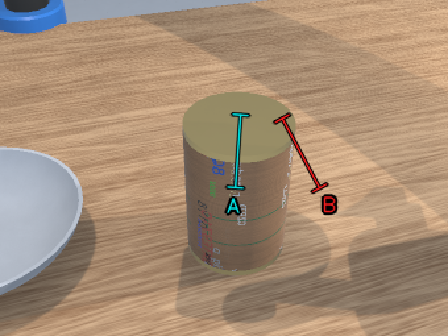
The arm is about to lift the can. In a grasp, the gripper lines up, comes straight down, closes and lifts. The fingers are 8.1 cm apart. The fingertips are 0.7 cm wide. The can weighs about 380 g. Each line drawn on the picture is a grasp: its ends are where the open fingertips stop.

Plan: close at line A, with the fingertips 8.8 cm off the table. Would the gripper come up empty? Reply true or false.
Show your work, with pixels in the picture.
Open fingertips: [235, 187] and [240, 114]
Way in: clear.
The fingers overlap it by 2.2 cm from their tips.
Width at the pads: 7.3 cm
Once gripped, the pads press on it head-on.
Weight: about 380 g
Center of mass: [237, 185], 0.1 cm horizontally from the middle of where it's gripped
The pads can hold that.
Answer: false
